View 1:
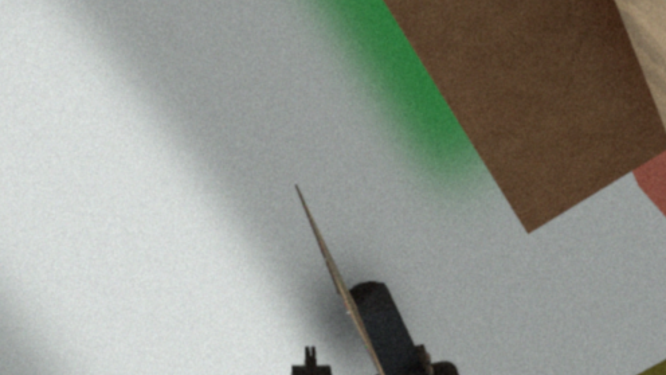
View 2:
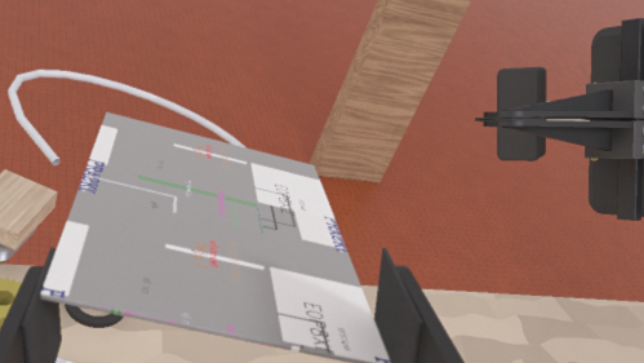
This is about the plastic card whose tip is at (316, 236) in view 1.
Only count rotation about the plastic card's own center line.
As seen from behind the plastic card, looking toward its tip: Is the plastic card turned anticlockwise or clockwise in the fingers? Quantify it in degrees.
14 deg clockwise

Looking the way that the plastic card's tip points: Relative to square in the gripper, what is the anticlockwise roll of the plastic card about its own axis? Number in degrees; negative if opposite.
-14

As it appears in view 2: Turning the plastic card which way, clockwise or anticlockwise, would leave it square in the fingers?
anticlockwise
